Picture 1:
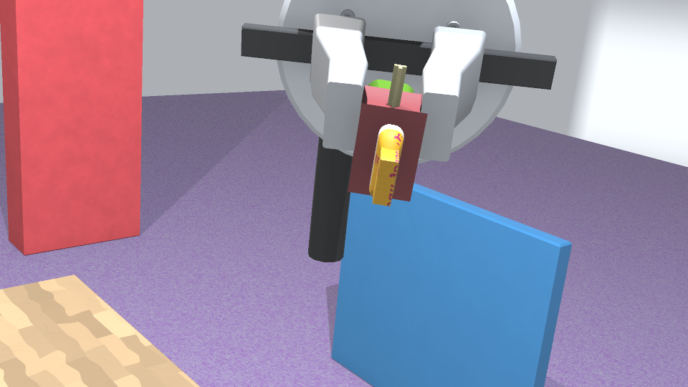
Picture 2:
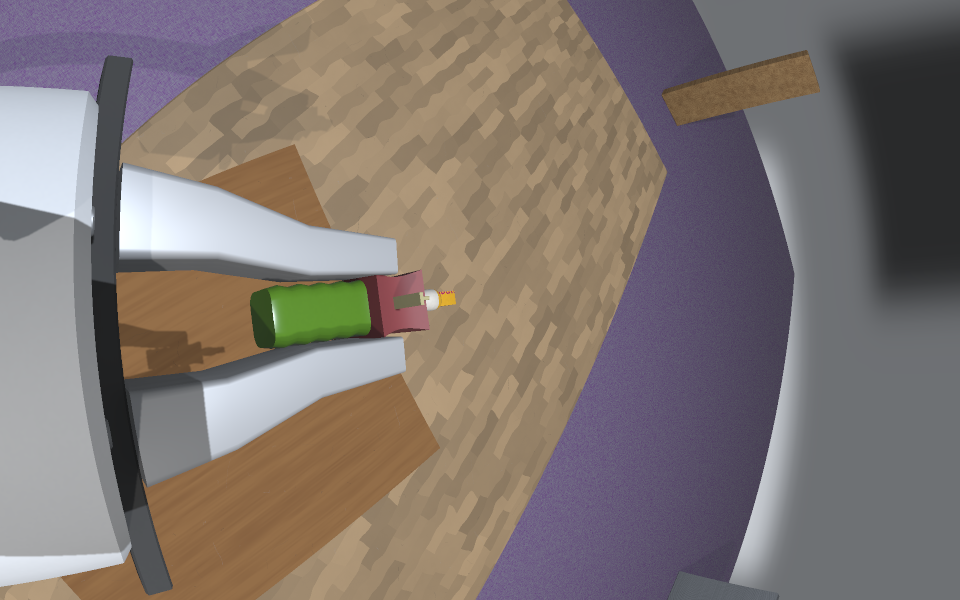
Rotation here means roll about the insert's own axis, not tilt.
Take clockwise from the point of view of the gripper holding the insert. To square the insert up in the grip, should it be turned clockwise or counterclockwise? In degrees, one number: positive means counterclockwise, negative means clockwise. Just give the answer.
-3
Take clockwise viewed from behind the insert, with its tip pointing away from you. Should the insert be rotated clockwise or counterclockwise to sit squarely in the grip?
clockwise
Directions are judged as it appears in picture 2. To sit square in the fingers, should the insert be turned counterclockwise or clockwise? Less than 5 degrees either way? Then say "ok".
ok
